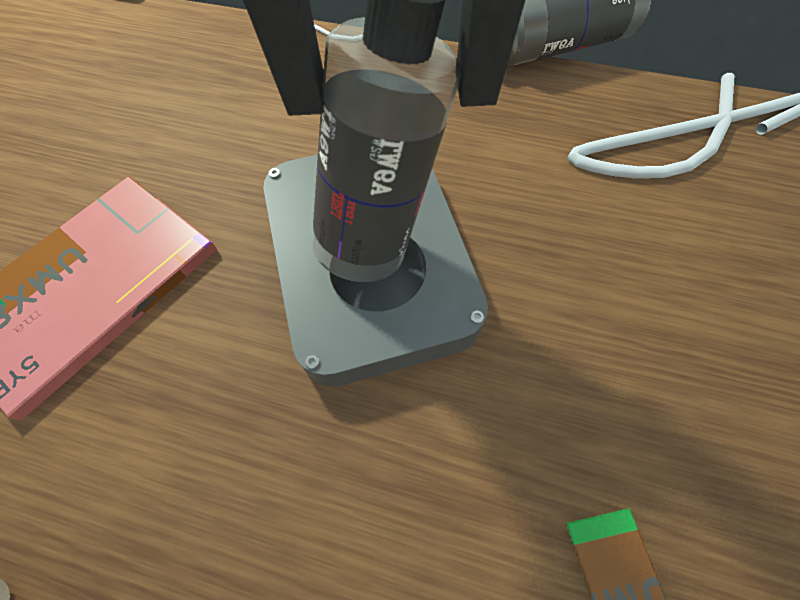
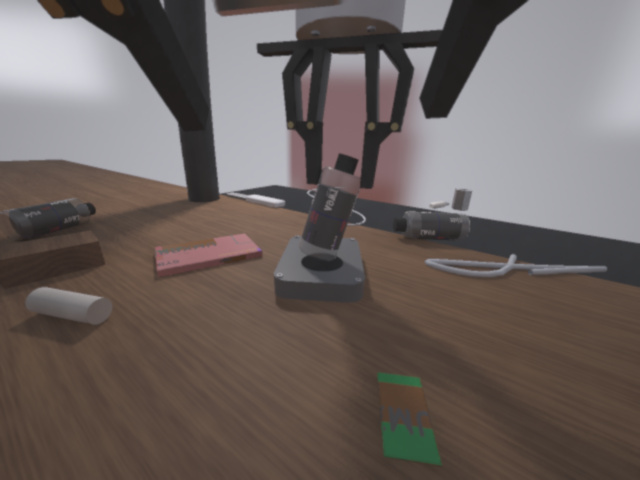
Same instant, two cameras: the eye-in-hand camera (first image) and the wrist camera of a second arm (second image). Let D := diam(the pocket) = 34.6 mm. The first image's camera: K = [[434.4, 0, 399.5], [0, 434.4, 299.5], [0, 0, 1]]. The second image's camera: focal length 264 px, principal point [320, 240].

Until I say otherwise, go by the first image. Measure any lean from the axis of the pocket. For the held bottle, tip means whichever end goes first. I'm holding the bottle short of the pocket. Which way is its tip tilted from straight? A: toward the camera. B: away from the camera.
A

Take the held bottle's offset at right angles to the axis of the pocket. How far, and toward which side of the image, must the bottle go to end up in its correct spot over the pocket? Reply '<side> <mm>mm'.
right 6mm

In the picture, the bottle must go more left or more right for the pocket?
More right

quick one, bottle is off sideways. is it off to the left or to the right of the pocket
to the left

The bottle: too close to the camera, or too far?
Too far

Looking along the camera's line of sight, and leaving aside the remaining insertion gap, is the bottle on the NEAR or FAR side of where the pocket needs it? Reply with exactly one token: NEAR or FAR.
FAR

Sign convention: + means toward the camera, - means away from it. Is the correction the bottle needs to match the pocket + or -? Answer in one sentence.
The correction is +.

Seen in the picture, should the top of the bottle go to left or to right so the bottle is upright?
left
